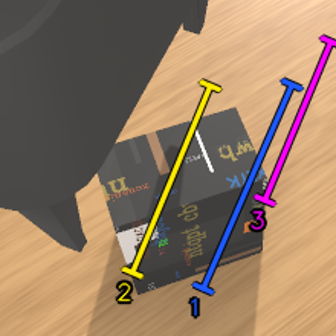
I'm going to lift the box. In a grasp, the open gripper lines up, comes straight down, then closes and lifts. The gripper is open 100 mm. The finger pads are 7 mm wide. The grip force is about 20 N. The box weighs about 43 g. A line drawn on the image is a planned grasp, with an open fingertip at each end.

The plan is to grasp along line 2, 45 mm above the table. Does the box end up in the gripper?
Yes
